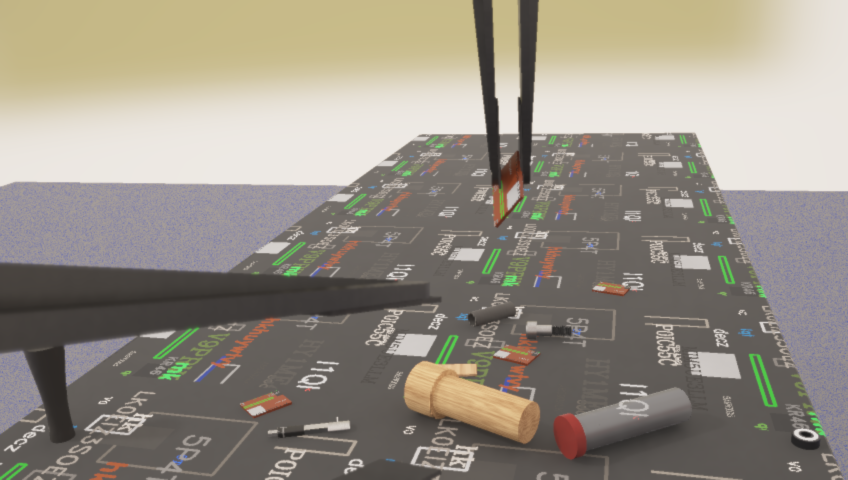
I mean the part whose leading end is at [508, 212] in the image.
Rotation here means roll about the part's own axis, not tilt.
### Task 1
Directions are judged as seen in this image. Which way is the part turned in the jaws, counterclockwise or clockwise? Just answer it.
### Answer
Clockwise
